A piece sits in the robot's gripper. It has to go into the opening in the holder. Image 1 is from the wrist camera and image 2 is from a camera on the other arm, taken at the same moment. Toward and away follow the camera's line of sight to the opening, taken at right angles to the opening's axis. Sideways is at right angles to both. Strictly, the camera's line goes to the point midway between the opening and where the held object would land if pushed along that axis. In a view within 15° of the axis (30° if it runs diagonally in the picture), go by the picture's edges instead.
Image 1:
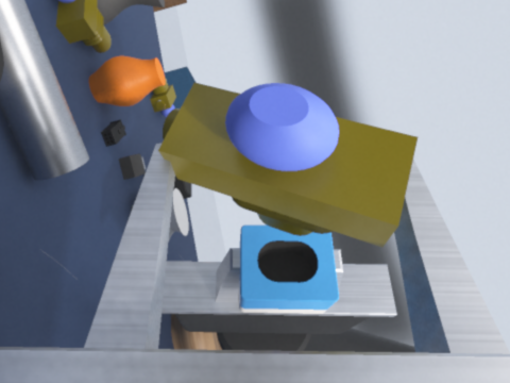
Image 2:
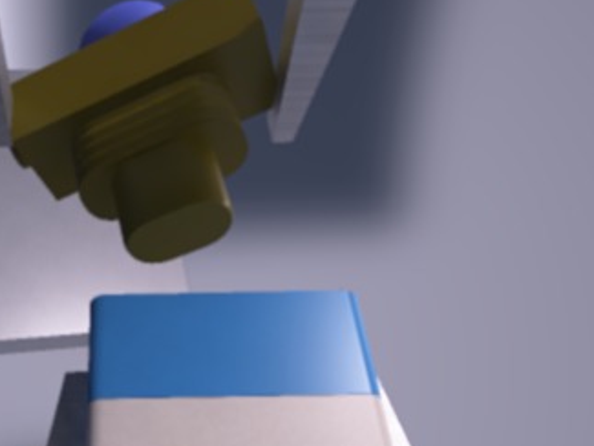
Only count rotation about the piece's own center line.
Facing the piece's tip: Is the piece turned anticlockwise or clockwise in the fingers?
anticlockwise
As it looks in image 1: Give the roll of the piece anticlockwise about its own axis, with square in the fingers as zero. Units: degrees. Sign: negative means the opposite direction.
-21
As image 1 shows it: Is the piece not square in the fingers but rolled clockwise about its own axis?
yes
